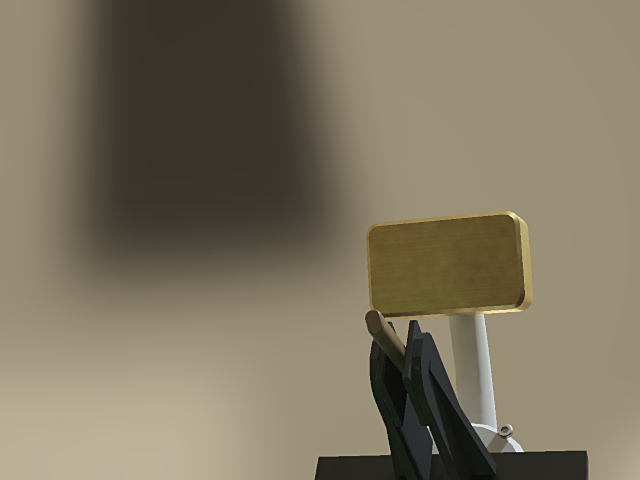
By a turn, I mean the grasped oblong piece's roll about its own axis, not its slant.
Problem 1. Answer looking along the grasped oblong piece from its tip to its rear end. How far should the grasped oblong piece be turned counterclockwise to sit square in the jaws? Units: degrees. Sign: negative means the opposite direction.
-17
